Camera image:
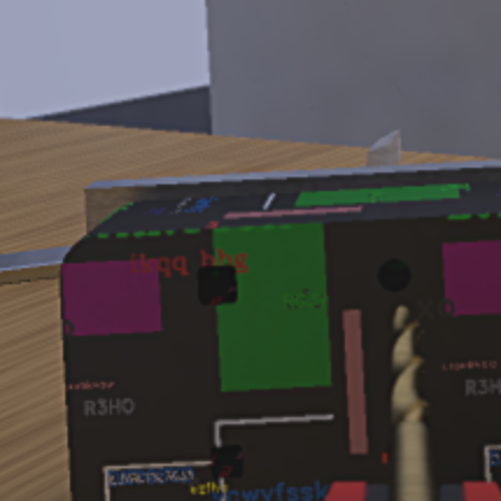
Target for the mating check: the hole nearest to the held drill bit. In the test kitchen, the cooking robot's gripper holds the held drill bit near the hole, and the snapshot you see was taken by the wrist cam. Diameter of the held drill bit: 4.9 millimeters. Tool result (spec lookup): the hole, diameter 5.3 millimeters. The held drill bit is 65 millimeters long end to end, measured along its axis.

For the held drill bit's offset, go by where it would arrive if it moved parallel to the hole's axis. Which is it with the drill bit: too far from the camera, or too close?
Too far from the camera, 3.7 mm.

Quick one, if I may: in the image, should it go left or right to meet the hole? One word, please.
left

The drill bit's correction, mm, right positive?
-2.4 mm

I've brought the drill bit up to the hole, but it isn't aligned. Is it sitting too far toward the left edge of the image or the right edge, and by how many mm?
The right edge, 2.4 mm
